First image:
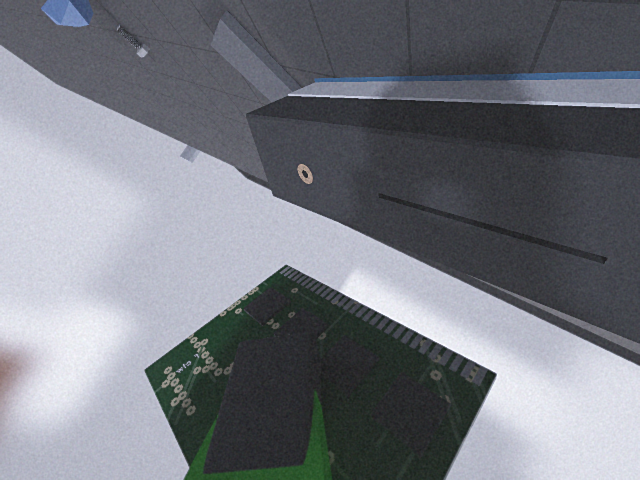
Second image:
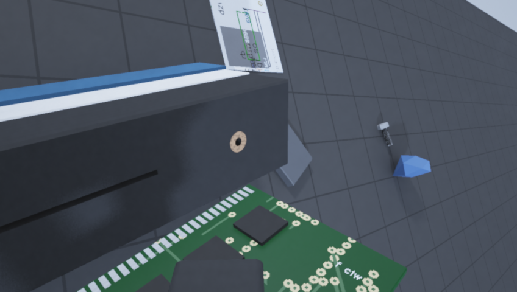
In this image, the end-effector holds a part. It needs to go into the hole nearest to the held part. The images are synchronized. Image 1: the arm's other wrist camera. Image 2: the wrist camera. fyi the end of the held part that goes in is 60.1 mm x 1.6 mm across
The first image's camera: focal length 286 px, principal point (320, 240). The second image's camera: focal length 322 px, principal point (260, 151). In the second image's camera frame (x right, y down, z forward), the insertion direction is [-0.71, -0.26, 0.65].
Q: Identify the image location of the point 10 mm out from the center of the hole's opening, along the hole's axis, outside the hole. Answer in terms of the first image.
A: (449, 239)

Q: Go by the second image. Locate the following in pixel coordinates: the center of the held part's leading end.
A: (153, 245)

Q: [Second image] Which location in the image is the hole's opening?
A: (64, 206)

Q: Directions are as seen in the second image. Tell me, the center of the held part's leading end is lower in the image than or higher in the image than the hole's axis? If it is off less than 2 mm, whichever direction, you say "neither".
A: Higher

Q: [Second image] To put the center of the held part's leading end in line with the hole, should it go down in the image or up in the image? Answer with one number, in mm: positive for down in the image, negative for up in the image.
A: +3

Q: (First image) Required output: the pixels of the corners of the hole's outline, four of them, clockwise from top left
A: (380, 193), (604, 256), (600, 263), (380, 198)

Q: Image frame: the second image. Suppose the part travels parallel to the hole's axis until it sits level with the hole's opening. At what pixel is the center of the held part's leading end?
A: (89, 188)

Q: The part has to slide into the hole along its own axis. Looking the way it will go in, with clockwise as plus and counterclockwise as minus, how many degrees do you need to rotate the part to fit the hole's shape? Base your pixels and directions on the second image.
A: +6°

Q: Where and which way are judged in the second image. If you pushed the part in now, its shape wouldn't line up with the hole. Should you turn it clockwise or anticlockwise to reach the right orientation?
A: Turn it clockwise.

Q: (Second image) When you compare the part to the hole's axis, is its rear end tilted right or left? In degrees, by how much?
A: 0°

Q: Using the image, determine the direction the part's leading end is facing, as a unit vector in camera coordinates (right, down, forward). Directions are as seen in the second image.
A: [-0.71, -0.30, 0.63]

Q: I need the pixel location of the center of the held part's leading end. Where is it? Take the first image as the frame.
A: (361, 304)

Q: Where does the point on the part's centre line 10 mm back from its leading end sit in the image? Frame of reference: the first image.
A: (334, 332)

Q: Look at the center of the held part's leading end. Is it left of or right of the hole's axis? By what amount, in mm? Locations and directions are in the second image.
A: 8 mm right

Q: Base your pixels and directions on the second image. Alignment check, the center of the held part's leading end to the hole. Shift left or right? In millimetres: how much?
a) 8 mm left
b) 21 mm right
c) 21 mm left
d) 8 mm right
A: a

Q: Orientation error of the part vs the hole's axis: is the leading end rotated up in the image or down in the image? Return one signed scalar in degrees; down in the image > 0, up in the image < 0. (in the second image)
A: -3

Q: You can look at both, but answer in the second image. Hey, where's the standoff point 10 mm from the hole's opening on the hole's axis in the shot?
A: (76, 219)

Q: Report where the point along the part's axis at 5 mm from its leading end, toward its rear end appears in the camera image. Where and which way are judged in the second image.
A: (165, 256)

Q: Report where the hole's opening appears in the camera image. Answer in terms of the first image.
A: (466, 220)

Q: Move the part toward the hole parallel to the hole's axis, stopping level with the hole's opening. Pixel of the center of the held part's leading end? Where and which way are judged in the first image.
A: (439, 220)

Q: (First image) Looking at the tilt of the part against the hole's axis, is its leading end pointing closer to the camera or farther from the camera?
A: Farther

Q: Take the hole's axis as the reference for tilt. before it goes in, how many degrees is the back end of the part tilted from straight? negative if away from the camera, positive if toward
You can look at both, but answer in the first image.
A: +3°
